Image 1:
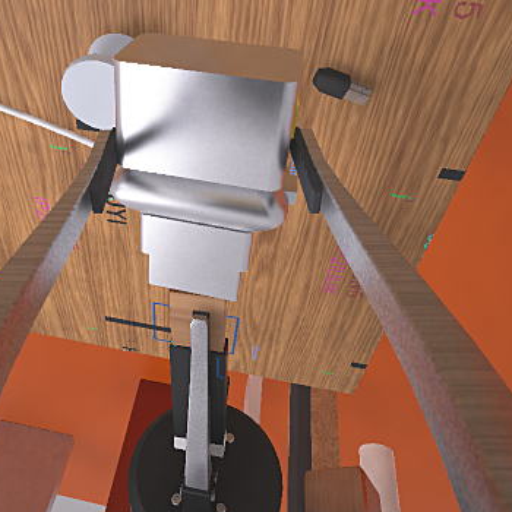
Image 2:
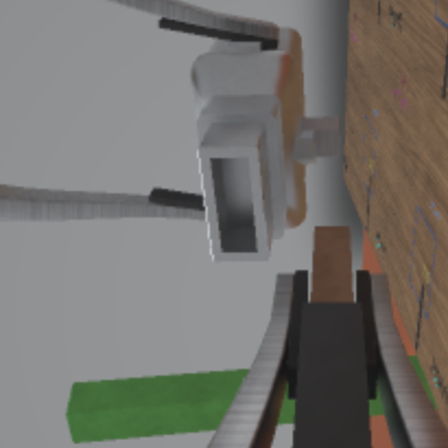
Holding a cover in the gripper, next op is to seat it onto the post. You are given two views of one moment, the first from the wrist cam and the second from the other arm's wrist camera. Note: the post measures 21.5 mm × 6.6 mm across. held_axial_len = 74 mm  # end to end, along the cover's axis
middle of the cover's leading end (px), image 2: (234, 206)
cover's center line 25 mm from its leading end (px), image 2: (246, 163)
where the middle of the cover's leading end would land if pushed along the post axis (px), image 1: (197, 336)
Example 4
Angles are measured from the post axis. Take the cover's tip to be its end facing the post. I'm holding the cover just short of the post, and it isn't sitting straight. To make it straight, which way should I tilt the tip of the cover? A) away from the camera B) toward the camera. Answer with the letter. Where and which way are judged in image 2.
B
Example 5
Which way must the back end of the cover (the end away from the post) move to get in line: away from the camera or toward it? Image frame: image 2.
Away from the camera
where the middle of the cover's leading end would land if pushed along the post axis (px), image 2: (217, 260)
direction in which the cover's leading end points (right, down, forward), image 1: [-0.05, 0.87, 0.49]
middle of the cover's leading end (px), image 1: (196, 278)
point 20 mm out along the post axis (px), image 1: (197, 249)
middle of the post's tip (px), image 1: (198, 289)
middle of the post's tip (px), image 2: (332, 278)
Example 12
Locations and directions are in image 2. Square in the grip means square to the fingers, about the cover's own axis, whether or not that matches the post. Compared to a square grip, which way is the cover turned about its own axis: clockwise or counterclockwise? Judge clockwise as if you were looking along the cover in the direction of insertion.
clockwise
